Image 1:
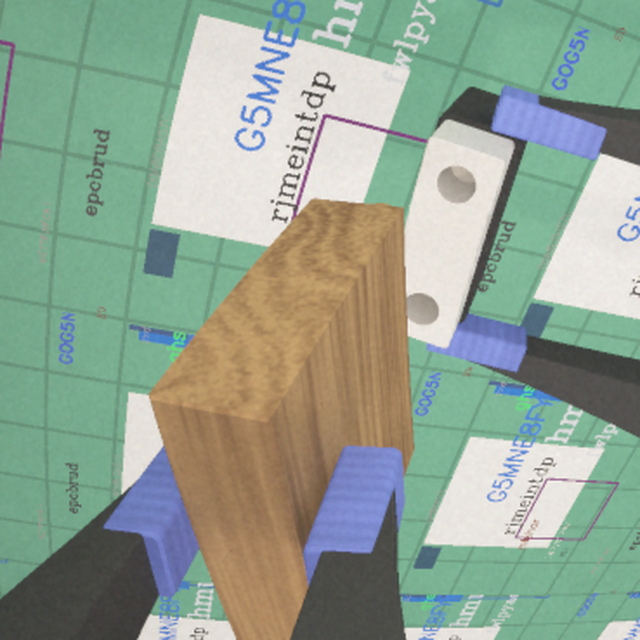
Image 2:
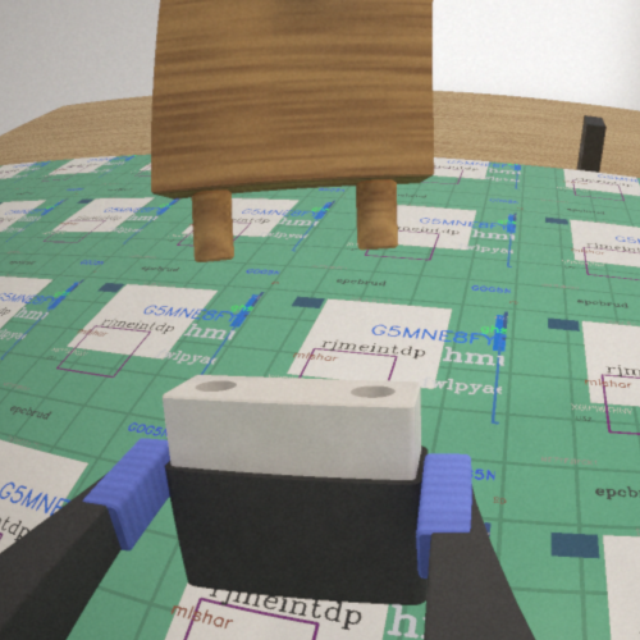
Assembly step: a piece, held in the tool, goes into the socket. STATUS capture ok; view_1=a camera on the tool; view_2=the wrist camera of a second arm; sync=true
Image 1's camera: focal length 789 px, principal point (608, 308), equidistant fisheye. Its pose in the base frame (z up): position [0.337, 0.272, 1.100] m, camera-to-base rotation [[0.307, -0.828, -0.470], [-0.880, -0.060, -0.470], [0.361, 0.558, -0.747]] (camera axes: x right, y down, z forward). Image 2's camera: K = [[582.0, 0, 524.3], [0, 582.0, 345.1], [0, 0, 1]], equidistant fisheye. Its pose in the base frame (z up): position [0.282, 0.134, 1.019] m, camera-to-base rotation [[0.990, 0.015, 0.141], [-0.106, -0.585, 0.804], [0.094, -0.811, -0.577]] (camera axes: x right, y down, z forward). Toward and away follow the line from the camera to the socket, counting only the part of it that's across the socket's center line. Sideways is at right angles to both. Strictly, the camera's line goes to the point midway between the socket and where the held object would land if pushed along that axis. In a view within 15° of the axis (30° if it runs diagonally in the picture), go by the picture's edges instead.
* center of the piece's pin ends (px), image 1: (387, 296)
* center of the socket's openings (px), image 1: (437, 249)
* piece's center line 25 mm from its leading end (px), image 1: (347, 368)
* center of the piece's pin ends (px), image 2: (295, 254)
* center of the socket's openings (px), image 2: (291, 388)
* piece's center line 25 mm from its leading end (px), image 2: (292, 131)
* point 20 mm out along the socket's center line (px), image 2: (288, 289)
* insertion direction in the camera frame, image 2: [-0.04, 0.98, 0.19]
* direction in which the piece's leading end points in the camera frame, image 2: [0.02, 0.98, 0.19]
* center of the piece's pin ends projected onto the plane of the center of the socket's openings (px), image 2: (298, 383)
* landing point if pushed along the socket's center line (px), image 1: (420, 242)
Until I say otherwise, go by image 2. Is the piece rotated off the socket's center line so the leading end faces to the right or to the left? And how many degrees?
3 degrees right
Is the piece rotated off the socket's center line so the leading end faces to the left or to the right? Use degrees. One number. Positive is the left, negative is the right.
-3
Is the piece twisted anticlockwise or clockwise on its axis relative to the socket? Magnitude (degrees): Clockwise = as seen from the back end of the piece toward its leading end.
14 degrees anticlockwise
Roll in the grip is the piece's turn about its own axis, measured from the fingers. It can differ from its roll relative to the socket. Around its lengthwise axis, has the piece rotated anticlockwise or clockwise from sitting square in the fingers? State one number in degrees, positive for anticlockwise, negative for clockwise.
-1
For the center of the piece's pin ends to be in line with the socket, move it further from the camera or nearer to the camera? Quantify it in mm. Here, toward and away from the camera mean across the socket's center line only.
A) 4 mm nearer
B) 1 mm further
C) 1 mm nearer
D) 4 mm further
A
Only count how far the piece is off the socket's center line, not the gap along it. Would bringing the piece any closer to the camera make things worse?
No
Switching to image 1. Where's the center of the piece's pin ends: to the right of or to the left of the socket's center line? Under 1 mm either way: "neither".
left
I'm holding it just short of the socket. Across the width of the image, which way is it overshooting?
To the left.
